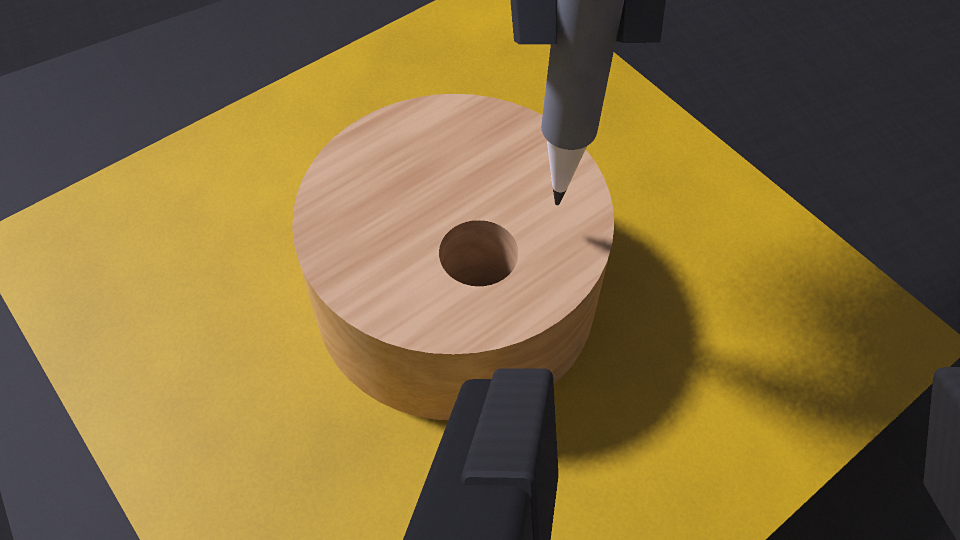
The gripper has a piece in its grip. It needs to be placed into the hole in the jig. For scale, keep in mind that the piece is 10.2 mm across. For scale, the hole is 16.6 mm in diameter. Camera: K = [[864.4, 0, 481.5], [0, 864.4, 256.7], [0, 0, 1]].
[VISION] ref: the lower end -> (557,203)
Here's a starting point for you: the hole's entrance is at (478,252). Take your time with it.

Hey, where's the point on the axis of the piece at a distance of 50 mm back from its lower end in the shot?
(587,17)

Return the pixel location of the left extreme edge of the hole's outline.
(439,249)

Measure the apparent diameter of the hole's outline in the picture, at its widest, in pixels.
79 px

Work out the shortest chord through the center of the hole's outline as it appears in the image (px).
66 px

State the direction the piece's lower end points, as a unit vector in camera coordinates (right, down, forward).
[-0.02, 0.52, 0.85]

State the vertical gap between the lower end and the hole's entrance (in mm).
9 mm

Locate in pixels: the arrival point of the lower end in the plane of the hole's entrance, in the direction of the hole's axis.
(553,228)

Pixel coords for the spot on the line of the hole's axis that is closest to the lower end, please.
(479,228)

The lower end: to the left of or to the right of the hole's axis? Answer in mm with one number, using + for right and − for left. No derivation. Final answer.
15

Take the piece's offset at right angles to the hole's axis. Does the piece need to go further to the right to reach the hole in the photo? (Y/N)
N

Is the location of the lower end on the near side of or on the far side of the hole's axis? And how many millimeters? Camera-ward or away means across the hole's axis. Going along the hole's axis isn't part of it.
far side, 8 mm

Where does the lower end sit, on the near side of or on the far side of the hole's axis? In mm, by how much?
far side, 8 mm

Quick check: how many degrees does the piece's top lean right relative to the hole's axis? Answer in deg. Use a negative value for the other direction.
0

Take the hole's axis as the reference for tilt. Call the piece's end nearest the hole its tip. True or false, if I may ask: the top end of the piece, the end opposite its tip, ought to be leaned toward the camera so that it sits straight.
False
